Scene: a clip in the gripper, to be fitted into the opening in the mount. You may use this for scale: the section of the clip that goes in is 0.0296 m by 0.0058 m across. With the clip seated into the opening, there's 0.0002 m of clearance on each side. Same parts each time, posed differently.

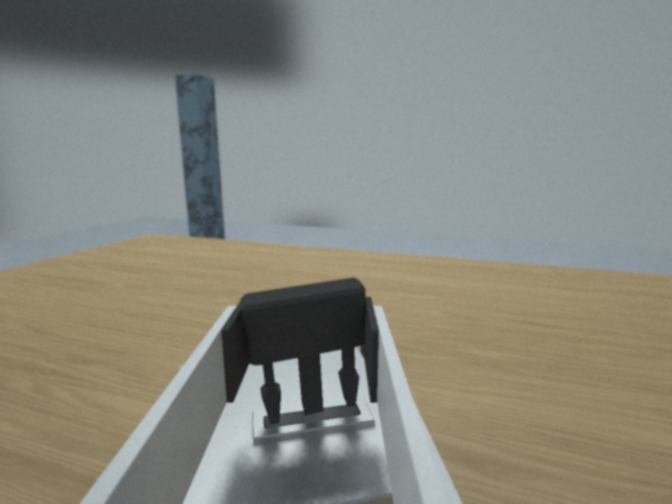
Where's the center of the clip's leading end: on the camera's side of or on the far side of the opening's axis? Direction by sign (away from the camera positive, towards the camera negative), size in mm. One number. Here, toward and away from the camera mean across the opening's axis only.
0.0
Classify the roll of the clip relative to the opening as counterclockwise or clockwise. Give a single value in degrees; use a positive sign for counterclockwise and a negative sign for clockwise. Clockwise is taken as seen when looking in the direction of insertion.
+2
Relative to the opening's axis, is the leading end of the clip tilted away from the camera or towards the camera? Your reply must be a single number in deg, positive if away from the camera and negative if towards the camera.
+8

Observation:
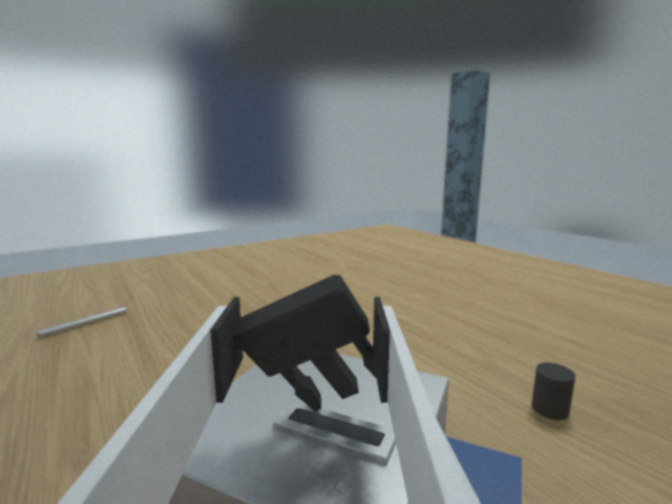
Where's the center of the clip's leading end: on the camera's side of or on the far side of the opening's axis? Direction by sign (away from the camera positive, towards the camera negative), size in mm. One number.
+8.4
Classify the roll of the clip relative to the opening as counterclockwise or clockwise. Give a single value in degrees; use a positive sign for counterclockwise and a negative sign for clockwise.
+24
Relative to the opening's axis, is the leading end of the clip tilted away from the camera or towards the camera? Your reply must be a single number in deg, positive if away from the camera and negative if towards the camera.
+21

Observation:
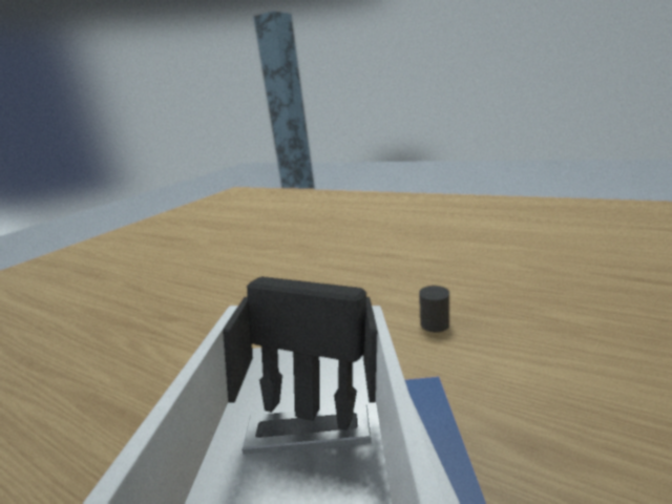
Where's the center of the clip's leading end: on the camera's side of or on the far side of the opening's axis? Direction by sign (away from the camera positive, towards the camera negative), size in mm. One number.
+2.5
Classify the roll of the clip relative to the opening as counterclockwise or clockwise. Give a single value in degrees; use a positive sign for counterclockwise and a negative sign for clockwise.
-20
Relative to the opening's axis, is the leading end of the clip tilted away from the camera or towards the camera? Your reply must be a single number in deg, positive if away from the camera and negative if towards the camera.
-7

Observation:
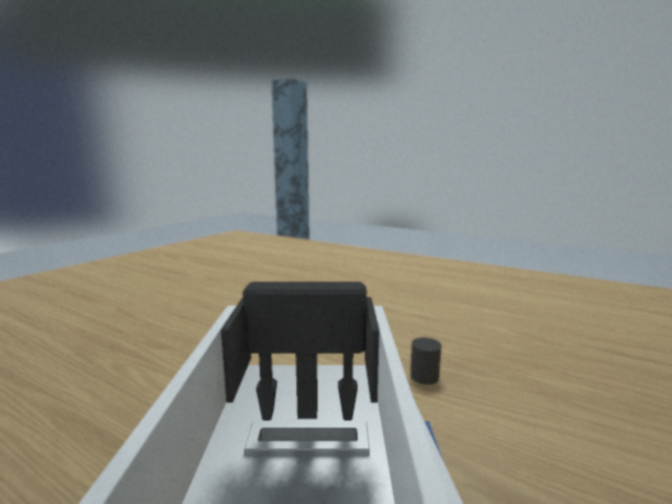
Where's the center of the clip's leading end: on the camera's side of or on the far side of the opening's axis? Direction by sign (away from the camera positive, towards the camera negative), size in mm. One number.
0.0
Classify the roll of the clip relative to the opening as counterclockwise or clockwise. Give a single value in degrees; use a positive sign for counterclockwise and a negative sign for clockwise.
0
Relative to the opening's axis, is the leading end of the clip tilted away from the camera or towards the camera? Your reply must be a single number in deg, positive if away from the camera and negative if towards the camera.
0

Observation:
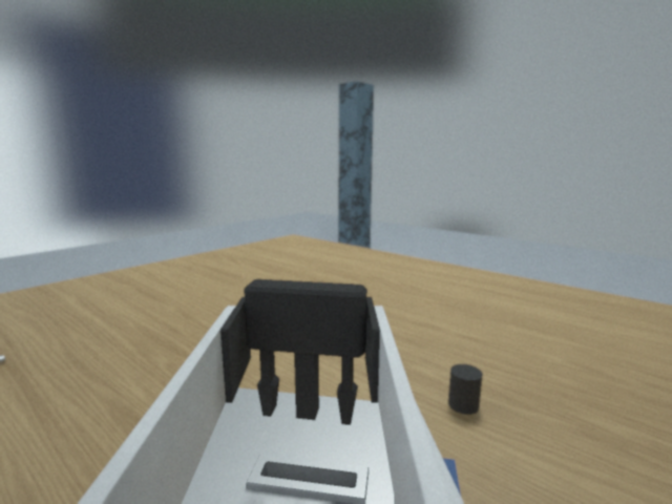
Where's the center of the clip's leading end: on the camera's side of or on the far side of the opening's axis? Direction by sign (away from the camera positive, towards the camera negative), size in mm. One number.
+0.1
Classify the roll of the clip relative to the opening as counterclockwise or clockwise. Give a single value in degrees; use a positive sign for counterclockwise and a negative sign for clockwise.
0
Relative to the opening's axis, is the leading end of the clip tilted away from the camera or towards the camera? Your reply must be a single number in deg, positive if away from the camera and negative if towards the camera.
0

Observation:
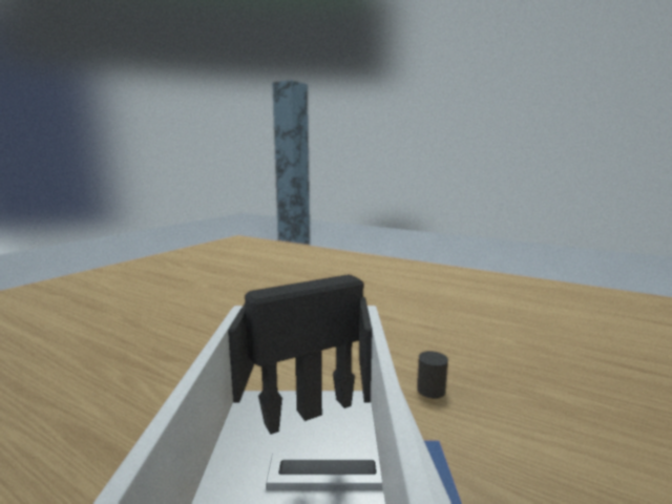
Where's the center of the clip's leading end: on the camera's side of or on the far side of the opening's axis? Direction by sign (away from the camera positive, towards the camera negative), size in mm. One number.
+0.5
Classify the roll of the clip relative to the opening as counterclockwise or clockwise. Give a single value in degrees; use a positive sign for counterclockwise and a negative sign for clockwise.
+29
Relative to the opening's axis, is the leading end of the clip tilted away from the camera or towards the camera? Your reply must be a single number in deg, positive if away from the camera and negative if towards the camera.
0

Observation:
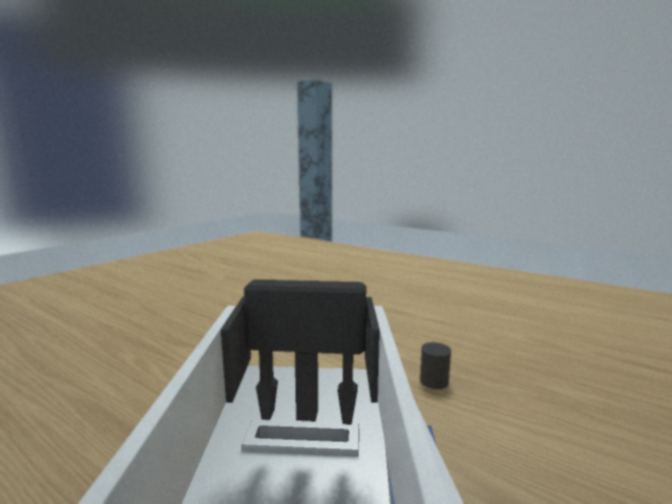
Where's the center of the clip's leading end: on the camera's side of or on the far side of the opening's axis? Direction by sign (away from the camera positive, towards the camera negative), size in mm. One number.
-7.9
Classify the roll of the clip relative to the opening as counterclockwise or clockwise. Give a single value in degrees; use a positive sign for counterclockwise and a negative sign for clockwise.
-2
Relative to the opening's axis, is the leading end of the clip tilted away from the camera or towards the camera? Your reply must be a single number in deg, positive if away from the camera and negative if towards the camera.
-3

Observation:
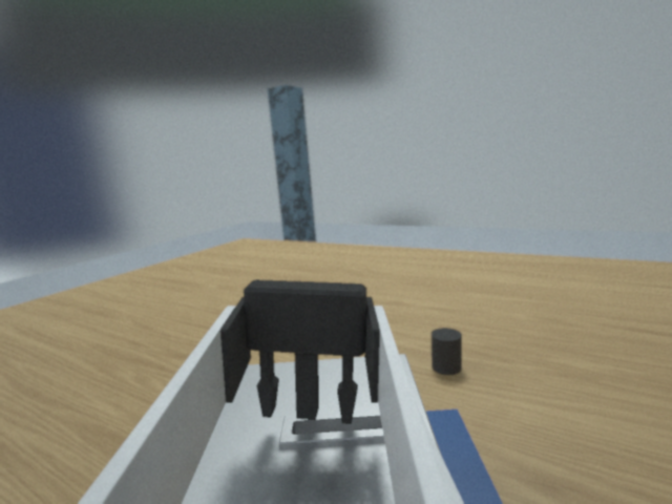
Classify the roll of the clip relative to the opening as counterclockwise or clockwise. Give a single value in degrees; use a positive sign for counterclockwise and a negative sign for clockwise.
-7
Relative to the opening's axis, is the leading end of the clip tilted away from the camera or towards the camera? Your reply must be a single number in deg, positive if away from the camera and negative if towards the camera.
+1
